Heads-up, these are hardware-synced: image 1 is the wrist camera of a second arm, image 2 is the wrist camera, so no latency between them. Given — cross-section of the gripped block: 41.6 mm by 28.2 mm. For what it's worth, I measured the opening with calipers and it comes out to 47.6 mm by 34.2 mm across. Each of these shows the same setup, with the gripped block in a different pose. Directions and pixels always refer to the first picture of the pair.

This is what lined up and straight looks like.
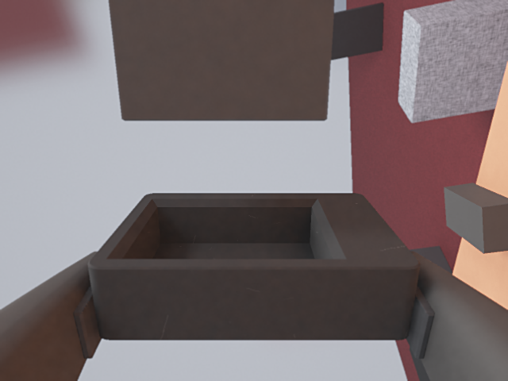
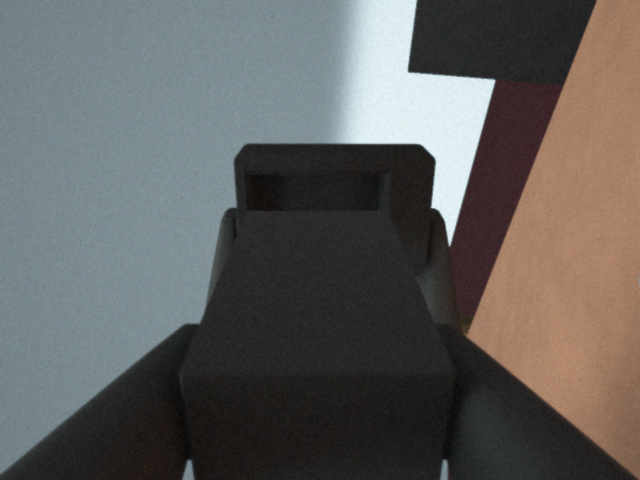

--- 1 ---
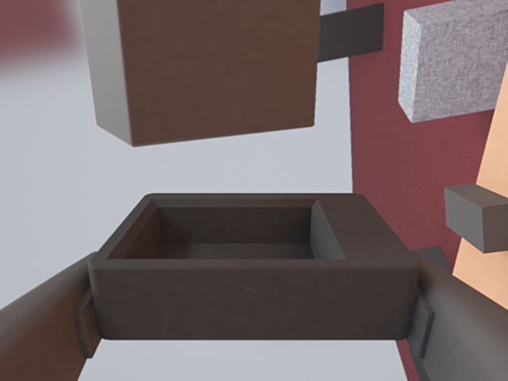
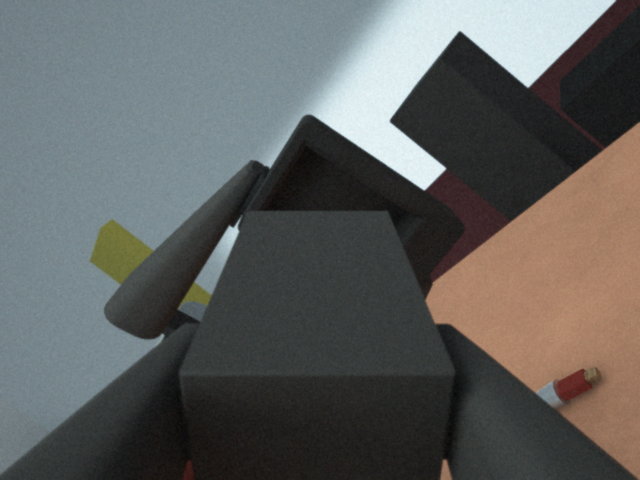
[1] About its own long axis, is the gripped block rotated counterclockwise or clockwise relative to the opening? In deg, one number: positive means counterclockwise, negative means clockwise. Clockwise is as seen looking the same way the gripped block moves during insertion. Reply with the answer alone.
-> 33
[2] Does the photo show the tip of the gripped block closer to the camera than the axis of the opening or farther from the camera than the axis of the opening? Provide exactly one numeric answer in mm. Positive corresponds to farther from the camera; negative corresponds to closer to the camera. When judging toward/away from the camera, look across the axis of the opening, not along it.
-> -3.5
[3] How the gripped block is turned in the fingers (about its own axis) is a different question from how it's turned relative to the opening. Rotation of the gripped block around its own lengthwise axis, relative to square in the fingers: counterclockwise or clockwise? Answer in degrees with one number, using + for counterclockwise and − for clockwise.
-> 0
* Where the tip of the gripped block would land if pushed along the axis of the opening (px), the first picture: [209, 229]

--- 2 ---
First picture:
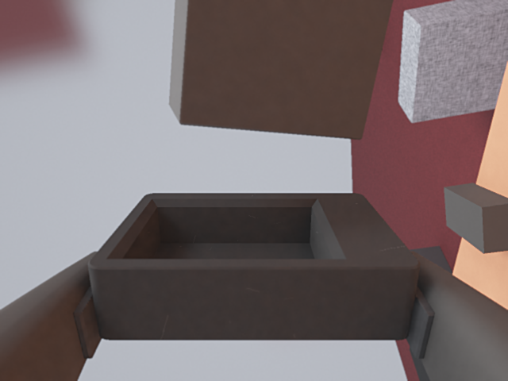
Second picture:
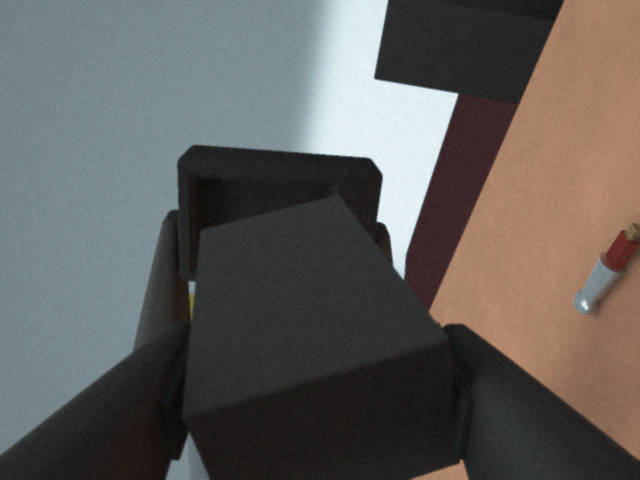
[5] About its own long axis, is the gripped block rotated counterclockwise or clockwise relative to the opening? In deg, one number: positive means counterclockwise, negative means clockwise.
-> 16
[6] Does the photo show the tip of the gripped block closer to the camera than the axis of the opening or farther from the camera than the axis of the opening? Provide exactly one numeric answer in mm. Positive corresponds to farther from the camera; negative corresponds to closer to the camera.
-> 2.6
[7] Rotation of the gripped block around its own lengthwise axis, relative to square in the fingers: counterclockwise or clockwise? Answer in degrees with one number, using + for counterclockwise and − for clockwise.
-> 11
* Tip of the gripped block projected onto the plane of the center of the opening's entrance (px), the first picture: [258, 219]

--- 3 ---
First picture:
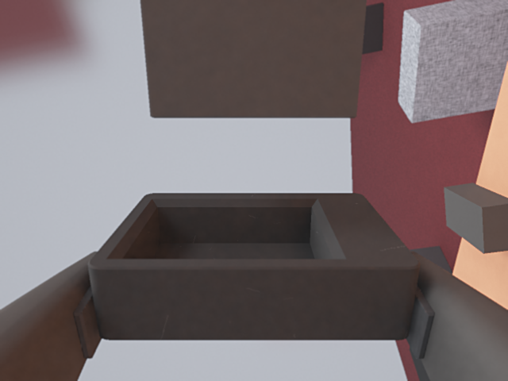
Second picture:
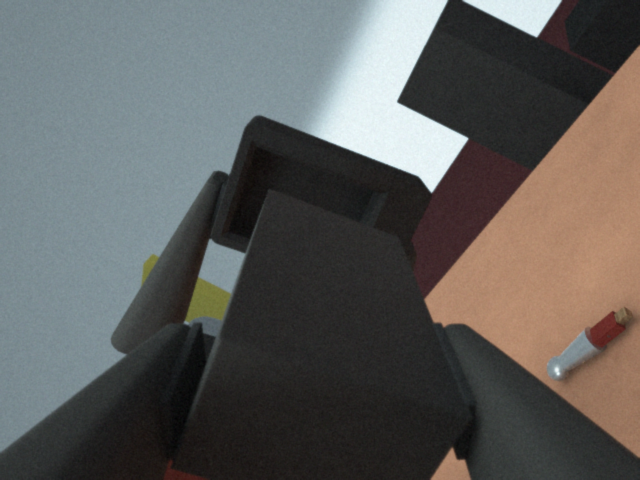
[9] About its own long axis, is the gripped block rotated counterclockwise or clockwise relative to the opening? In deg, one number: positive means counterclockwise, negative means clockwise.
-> -1
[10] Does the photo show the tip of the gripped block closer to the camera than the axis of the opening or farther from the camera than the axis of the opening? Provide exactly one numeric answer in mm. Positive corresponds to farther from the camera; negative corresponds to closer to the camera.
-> -0.3
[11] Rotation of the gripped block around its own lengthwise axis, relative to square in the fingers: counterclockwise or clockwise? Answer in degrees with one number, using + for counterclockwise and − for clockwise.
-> -21
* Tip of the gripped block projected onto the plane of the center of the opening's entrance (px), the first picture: [253, 223]

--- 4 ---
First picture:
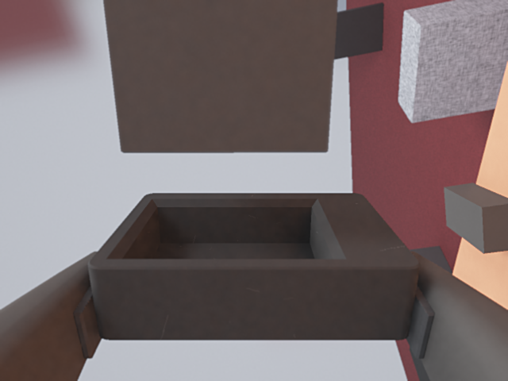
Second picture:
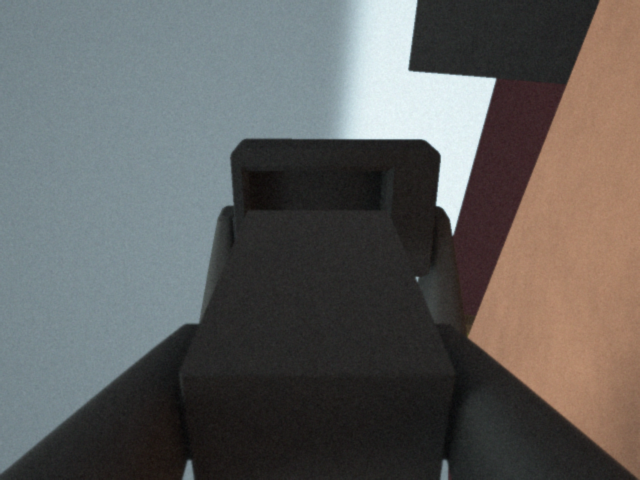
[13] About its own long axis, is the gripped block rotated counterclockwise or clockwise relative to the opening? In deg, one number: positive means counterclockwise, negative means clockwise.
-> 0
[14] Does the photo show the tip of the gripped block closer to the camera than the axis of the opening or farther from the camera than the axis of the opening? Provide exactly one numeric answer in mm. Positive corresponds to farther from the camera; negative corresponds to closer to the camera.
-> -2.7
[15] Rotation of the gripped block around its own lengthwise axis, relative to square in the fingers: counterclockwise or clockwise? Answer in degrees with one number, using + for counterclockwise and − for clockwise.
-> 0
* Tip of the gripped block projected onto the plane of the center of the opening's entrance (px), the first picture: [230, 227]
